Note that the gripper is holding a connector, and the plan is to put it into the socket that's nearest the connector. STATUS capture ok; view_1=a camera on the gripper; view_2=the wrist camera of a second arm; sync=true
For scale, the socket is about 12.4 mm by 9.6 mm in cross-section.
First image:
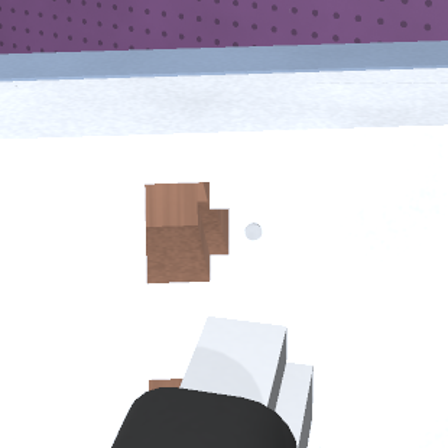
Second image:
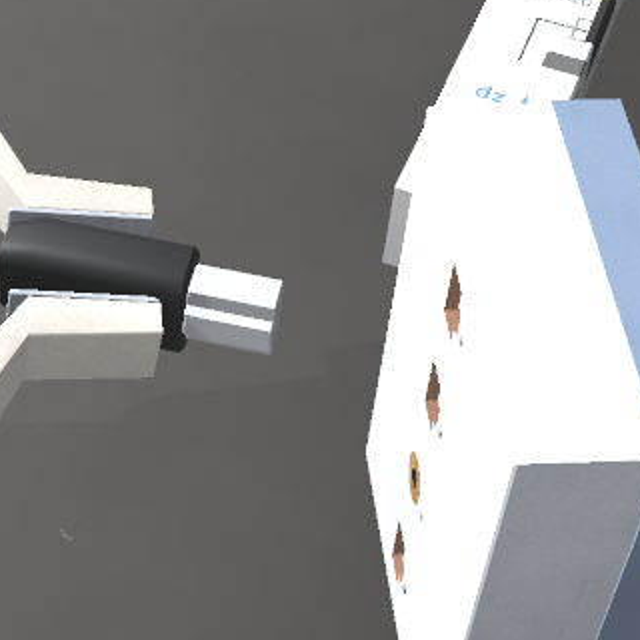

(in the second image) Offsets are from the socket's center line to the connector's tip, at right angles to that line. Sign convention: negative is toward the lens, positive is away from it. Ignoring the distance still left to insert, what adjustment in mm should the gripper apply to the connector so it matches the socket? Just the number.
3.1
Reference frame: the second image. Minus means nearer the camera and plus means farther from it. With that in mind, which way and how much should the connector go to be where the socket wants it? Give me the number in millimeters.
+3.1 mm
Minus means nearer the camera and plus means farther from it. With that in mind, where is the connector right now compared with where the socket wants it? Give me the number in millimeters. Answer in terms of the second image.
-3.1 mm
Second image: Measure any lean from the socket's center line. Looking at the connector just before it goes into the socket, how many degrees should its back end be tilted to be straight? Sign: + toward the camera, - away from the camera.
+12°
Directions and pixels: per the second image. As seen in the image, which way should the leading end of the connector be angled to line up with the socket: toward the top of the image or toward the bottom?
top
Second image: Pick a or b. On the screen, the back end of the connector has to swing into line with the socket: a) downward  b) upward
a
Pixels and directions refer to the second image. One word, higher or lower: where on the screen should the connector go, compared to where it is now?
higher
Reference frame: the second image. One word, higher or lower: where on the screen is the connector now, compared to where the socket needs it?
lower
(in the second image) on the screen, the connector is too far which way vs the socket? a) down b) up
a
